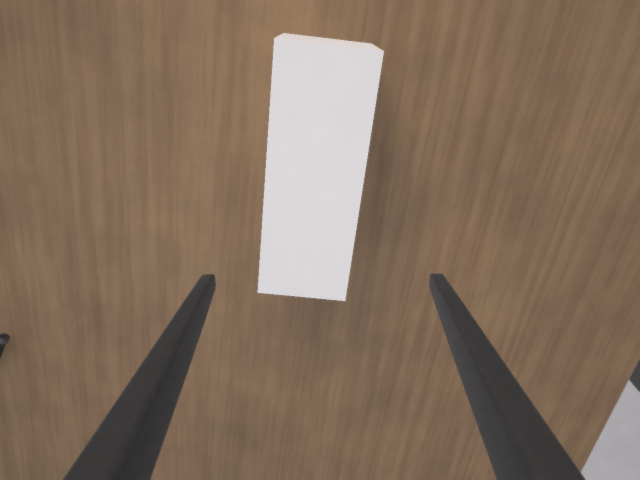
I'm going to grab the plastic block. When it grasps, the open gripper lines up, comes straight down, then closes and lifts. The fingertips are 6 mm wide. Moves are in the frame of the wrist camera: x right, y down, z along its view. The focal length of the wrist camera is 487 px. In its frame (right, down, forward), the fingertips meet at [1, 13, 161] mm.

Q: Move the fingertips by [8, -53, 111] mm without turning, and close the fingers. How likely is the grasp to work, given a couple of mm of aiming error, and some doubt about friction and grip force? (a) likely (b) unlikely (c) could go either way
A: c

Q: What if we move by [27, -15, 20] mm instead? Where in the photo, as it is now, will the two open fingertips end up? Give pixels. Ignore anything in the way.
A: [298, 234] and [489, 234]

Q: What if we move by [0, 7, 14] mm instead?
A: [222, 297] and [419, 296]
